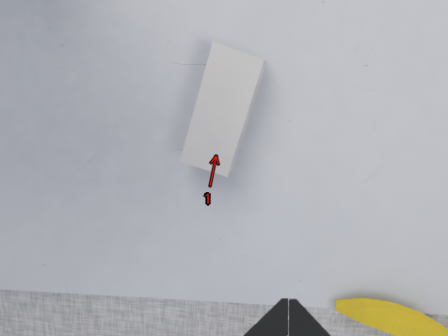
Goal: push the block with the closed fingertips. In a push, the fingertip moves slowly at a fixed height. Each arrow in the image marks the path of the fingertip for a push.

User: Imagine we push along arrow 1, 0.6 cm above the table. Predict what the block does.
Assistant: It slides along with almost no turn.
